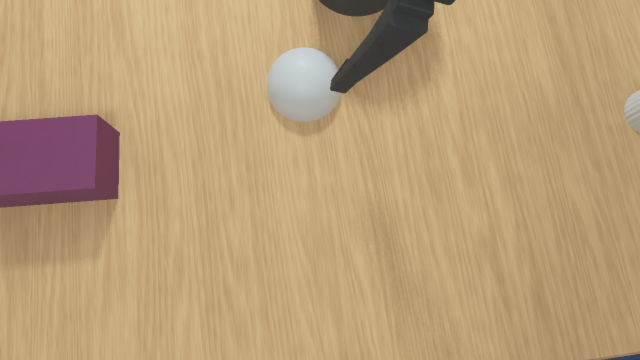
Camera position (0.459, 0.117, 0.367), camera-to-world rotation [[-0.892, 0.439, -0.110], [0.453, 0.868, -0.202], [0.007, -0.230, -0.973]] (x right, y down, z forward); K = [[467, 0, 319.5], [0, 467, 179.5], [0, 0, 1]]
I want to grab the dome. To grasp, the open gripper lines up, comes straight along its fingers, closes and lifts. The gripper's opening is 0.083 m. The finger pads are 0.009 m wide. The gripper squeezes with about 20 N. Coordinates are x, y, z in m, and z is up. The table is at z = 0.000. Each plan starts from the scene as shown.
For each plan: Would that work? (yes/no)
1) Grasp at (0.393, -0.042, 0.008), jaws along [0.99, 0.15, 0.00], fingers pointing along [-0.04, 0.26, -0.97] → yes
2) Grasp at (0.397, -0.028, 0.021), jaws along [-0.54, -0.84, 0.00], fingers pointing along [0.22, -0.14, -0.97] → no
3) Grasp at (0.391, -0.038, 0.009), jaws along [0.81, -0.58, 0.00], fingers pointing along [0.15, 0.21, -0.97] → yes
